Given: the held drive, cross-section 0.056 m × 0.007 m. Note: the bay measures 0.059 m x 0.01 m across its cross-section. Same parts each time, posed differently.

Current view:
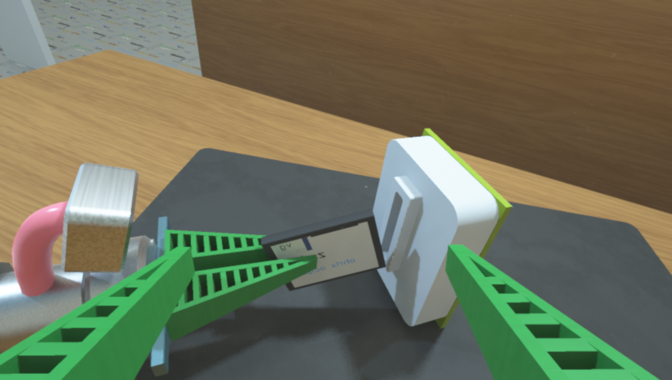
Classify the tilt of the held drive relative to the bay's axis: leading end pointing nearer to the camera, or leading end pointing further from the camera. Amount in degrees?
22° nearer
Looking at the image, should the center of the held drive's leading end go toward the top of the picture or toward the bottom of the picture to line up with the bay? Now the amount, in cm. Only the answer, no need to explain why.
0.65 cm up
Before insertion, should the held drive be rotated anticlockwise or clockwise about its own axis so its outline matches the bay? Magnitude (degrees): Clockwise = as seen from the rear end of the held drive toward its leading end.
0°
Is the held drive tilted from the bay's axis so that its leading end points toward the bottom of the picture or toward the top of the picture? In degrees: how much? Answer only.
3° up
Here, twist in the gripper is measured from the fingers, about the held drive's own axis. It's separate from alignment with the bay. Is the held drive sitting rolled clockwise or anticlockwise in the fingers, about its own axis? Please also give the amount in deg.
2° anticlockwise
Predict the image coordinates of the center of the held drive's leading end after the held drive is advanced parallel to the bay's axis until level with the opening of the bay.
(395, 236)

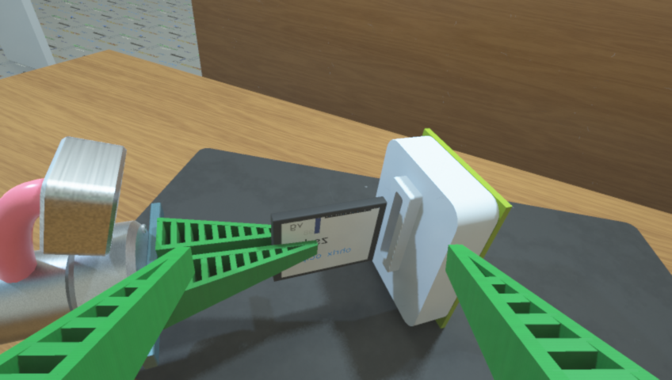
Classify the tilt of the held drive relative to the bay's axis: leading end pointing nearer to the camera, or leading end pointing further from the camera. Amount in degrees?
0°
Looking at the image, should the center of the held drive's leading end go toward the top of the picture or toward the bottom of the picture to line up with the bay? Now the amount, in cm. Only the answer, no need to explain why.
0.00 cm
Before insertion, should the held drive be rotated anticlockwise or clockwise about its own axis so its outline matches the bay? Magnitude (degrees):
0°
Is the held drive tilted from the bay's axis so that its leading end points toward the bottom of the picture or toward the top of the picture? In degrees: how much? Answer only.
0°
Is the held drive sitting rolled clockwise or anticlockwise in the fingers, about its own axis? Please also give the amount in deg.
0°
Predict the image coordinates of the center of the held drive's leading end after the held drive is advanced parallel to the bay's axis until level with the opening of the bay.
(390, 227)

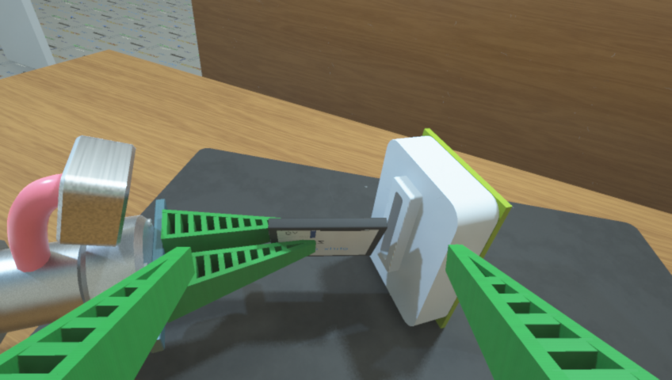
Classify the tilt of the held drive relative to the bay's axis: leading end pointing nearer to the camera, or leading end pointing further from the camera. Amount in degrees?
11° nearer
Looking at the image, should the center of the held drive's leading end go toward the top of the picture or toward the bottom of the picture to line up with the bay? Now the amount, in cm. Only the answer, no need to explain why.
0.55 cm up
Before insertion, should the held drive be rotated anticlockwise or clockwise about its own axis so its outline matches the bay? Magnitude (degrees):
23° anticlockwise
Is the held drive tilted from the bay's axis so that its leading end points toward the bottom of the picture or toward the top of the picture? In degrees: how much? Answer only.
10° down
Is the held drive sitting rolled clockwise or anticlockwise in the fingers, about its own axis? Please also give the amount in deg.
22° clockwise
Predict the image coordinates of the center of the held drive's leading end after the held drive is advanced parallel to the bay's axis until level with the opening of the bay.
(391, 235)

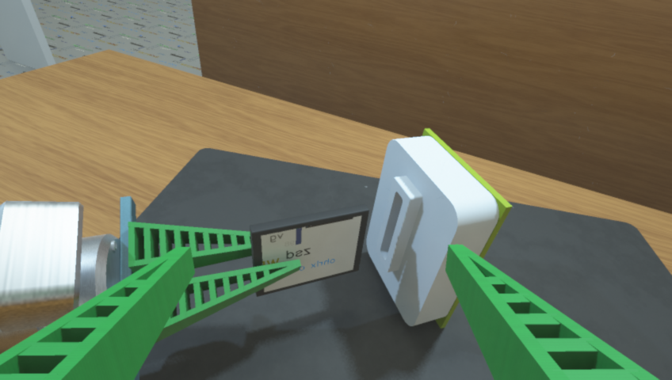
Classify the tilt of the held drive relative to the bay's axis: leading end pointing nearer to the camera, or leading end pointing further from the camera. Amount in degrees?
1° further
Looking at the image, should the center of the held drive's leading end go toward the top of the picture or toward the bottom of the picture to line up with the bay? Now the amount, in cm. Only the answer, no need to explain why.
0.39 cm up
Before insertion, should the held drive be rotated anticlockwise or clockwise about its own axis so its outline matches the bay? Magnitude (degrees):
3° clockwise
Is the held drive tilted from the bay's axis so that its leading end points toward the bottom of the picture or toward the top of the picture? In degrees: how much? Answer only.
1° up
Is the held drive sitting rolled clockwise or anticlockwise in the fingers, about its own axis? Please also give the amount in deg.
25° anticlockwise
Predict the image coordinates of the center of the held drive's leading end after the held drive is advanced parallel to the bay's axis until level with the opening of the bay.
(391, 233)
